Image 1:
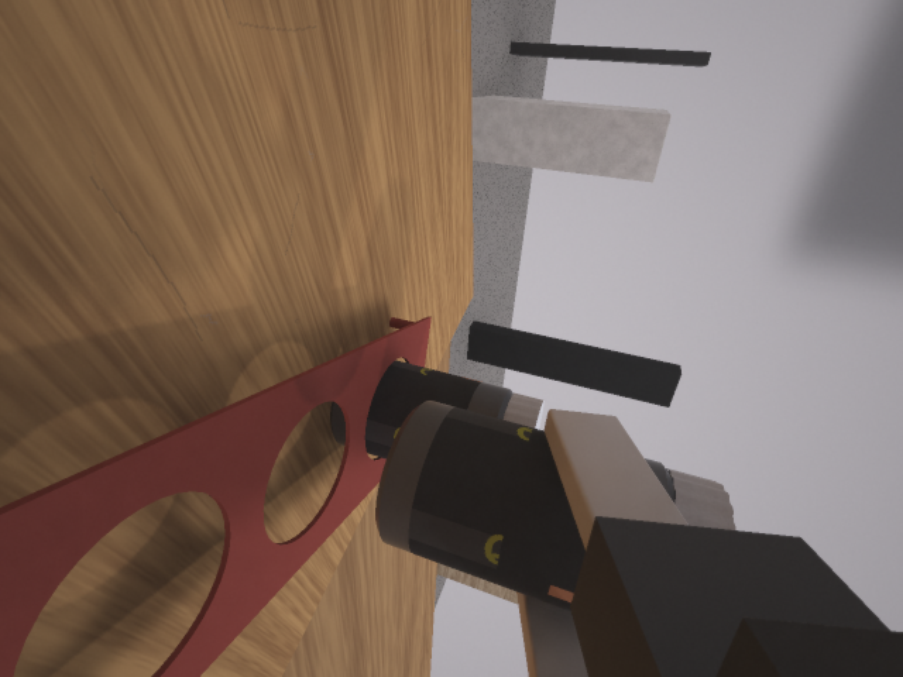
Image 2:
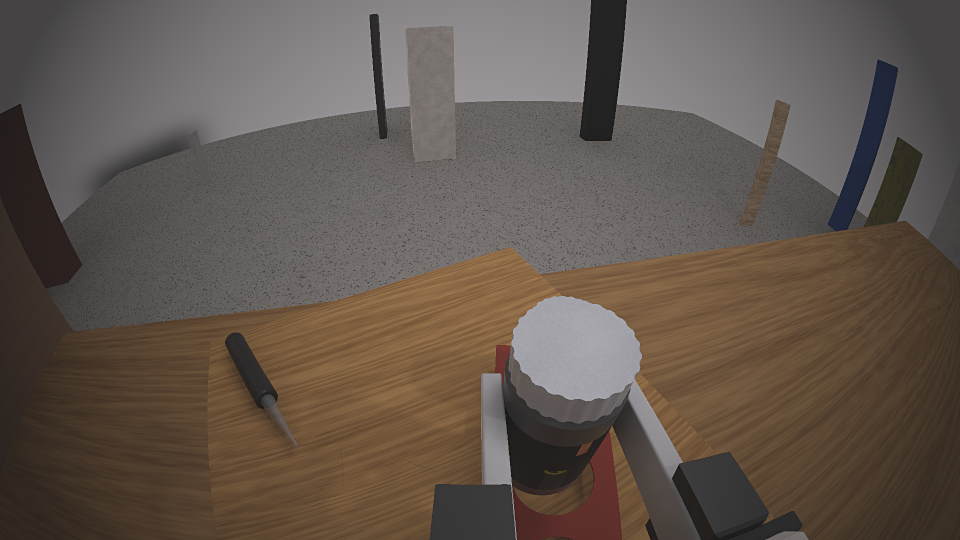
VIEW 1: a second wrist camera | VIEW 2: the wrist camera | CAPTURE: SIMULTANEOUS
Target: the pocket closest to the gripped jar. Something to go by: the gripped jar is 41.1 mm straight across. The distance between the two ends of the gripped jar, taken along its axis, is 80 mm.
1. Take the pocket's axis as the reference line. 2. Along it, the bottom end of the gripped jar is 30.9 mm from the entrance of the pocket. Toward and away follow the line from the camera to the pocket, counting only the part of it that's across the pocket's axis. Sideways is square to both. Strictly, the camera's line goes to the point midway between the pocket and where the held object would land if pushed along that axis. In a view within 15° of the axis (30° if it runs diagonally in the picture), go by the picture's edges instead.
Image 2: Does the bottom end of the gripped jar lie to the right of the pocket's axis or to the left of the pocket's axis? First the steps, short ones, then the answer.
Leading end at (540, 455), pocket at (553, 476)
Gap along the axis ≈ 30.9 mm
Pushed straight in, it lands at (532, 477)
Its miss has a component of 19.1 px to the left
Scale that way ≈ 1.85 px/mm
Offset = 19.1 / 1.85 = 10.3 mm
So: left

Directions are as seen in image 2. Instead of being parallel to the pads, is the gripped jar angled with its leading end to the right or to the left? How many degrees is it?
0 degrees

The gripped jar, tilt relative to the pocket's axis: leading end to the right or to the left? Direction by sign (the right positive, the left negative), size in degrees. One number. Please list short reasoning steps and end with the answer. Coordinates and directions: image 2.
Leading end at (540, 455)
50 mm back along its center line: (560, 399)
If it were straight, that would be at (560, 399)
The difference has a component of 0.0 px to the left
At about 2.81 px/mm, that's 0.0 / 2.81 = 0.0 mm
Its rear end leans asin(0.0 / 50) = 0° that way
So: 0
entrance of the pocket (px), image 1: (312, 470)
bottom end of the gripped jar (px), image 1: (405, 467)
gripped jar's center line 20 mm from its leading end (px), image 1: (471, 488)
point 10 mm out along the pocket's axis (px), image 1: (340, 480)
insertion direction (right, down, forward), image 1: [-0.94, -0.22, 0.26]
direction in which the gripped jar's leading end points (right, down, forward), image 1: [-0.94, -0.22, 0.26]
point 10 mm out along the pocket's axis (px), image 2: (557, 469)
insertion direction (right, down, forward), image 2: [0.00, 0.79, 0.62]
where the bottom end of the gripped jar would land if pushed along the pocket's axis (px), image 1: (313, 438)

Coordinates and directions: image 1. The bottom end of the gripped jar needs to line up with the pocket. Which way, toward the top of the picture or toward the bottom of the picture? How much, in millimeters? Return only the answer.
down, 9.1 mm

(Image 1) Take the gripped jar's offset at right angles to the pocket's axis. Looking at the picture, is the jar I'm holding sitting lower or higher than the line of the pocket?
higher
